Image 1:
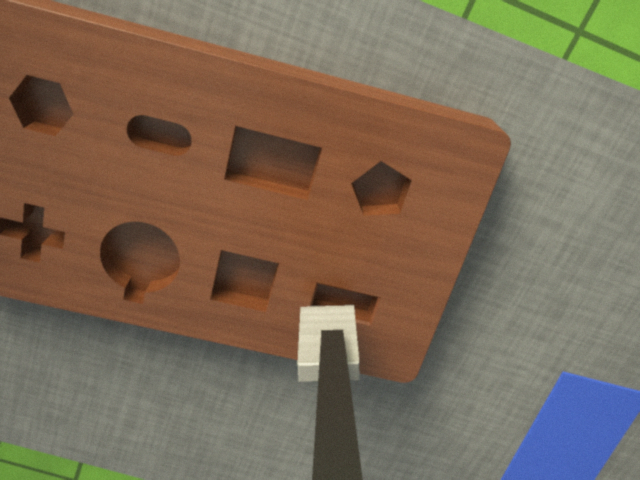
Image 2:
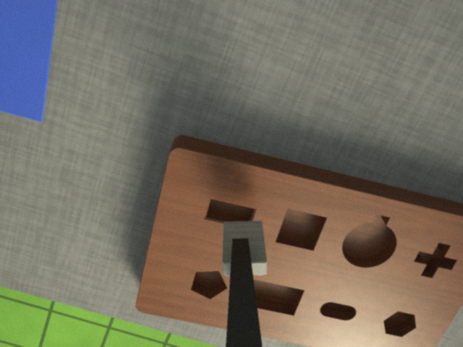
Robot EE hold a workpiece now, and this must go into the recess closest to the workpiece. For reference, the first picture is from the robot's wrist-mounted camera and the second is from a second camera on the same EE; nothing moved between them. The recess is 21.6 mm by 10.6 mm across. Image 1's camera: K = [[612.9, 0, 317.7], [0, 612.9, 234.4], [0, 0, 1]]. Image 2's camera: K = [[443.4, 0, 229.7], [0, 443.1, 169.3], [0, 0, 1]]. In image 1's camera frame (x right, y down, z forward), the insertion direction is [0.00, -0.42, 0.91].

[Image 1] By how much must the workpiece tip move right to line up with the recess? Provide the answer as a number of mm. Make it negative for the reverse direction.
+6

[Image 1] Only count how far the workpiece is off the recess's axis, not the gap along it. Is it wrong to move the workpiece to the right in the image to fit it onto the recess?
No

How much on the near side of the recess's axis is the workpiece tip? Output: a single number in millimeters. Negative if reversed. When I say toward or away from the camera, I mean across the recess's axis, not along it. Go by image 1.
+2

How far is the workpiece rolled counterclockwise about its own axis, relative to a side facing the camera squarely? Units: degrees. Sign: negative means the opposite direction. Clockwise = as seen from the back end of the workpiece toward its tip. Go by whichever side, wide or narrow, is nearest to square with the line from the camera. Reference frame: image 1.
+1

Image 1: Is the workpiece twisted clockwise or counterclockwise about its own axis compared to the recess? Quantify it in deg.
Counterclockwise, 17°
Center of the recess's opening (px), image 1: [344, 304]
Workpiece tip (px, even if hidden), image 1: [327, 313]
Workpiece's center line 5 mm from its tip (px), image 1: [327, 322]
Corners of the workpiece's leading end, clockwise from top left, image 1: [302, 307], [352, 306], [352, 320], [302, 321]
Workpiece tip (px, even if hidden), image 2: [242, 226]
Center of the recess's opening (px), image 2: [230, 213]
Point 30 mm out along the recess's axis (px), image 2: [229, 250]
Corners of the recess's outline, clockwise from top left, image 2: [210, 199], [254, 209], [248, 227], [205, 218]
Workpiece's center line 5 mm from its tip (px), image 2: [243, 232]
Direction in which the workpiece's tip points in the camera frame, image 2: [0.00, -0.42, 0.91]
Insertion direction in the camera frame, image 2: [0.00, -0.42, 0.91]
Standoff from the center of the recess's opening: 9 mm
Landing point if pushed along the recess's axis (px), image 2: [242, 217]
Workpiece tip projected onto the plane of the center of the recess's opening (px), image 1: [327, 300]
